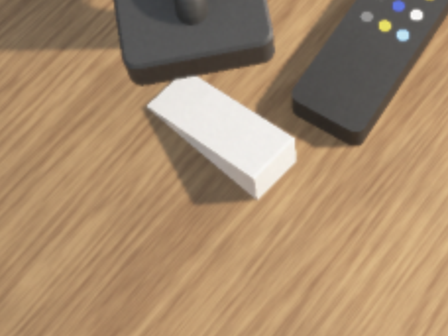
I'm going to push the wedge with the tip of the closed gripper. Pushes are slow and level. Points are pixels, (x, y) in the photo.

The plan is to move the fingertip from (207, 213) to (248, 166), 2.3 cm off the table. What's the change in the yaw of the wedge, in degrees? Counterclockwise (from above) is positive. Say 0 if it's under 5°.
15
